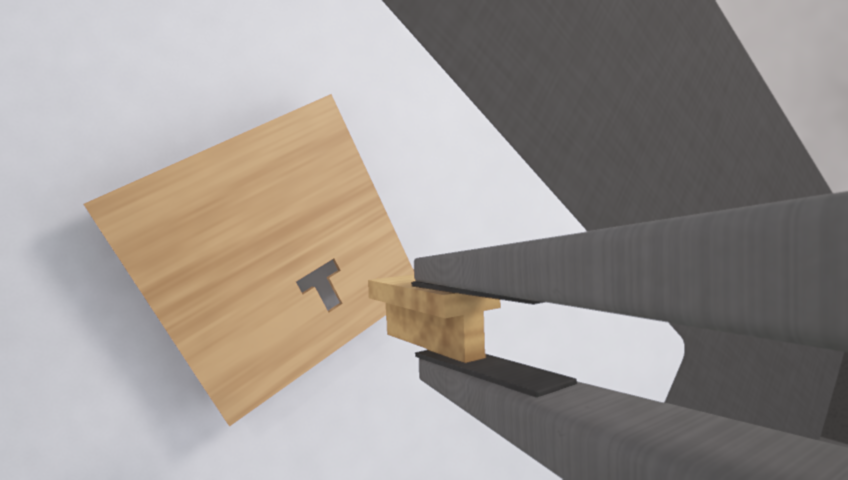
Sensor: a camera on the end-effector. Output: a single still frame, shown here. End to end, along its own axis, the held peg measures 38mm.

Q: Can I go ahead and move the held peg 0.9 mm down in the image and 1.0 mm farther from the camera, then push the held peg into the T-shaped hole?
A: Not yet. Roll the held peg 25° counterclockwise, as seen from its rear end. Then make that move, and guide it straight in.
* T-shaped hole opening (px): (325, 289)
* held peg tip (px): (394, 305)
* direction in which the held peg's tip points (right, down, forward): [-0.56, -0.05, 0.83]
